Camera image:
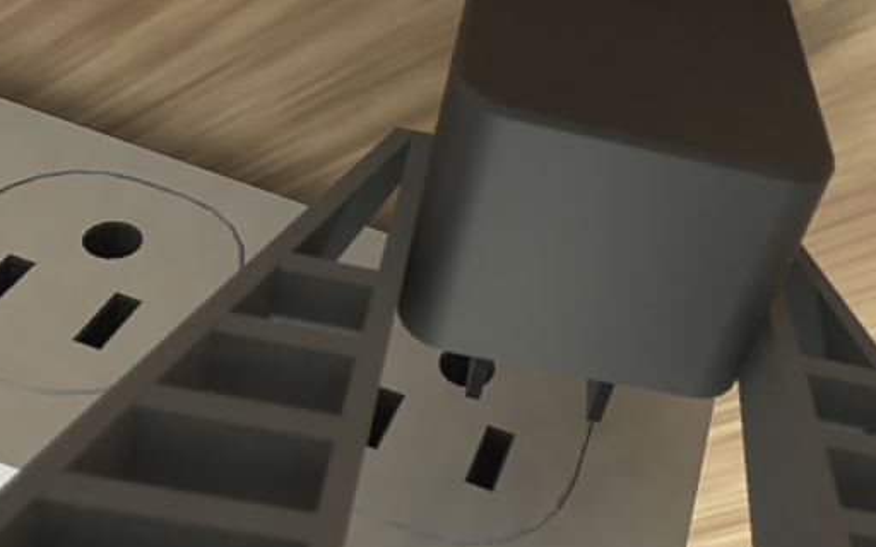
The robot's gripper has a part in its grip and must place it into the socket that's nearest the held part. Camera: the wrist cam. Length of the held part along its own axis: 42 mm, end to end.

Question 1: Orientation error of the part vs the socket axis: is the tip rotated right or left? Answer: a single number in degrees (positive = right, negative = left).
-1

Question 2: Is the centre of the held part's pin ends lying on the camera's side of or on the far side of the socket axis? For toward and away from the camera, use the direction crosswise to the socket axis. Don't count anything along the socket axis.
Far side

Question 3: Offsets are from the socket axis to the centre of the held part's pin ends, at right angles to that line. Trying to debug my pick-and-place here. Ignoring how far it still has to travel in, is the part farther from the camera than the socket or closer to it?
Farther

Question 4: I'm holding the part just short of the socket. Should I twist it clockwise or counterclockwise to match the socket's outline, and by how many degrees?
Clockwise, 13 degrees.

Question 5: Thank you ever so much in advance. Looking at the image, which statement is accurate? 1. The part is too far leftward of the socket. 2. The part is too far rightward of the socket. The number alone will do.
2

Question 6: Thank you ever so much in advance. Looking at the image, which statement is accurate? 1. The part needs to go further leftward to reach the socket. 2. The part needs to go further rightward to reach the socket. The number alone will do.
1
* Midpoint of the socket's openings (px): [449, 402]
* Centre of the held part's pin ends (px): [536, 354]
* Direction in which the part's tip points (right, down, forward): [-0.27, 0.81, 0.52]
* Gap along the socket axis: 7.1 mm
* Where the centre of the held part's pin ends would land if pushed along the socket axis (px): [522, 398]
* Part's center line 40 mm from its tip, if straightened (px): [631, 47]
